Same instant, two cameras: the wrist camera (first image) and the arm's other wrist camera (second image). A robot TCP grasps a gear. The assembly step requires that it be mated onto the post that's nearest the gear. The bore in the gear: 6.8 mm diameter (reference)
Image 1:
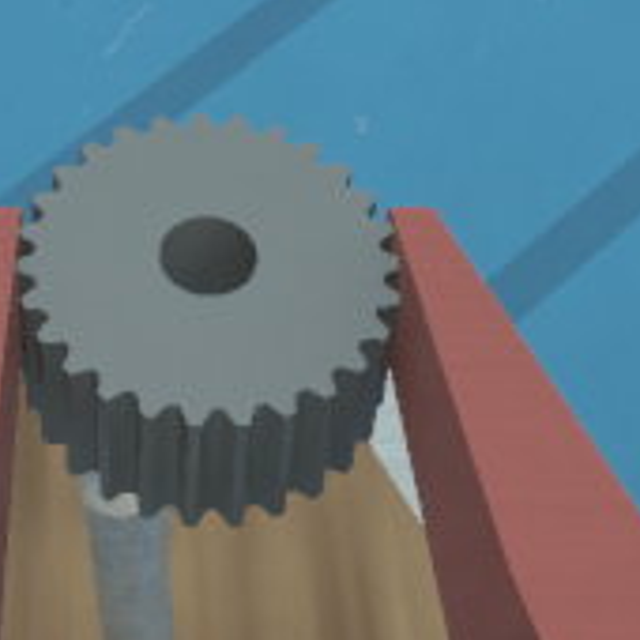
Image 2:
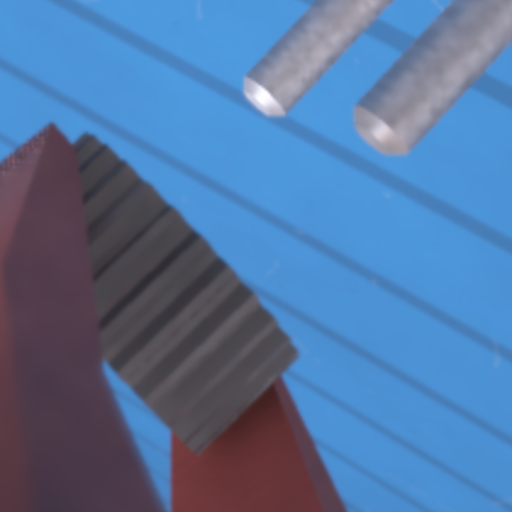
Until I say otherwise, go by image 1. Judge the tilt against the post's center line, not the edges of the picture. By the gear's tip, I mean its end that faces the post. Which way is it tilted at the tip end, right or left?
left

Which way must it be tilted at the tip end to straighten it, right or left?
right

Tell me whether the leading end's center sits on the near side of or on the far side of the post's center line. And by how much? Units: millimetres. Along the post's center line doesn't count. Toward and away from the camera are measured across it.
near side, 3.3 mm

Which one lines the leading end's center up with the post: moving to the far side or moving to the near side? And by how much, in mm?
far side, 3.3 mm

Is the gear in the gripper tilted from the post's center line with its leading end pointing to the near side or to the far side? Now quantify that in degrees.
far side, 1°

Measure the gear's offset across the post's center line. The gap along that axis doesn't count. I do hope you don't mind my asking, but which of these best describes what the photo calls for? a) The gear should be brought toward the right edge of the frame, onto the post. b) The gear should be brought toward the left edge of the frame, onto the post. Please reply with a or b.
b

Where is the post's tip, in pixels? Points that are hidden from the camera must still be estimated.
(119, 471)

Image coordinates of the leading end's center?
(202, 358)

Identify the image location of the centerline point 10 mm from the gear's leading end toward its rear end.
(207, 272)

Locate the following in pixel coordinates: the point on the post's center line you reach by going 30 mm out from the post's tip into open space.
(91, 229)

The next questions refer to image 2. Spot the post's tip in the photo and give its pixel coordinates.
(371, 139)

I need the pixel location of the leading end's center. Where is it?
(189, 243)

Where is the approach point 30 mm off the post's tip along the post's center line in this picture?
(148, 380)

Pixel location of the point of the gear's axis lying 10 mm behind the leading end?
(106, 323)

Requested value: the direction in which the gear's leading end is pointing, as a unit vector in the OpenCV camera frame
[0.73, -0.68, 0.10]

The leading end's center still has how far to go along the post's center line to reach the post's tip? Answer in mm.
18.7 mm

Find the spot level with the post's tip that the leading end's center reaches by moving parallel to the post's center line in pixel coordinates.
(335, 88)

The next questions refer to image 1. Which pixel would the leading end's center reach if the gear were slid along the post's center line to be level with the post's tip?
(211, 500)

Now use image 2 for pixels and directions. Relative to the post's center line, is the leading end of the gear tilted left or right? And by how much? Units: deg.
right, 3°

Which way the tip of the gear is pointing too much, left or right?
It points too much to the right.
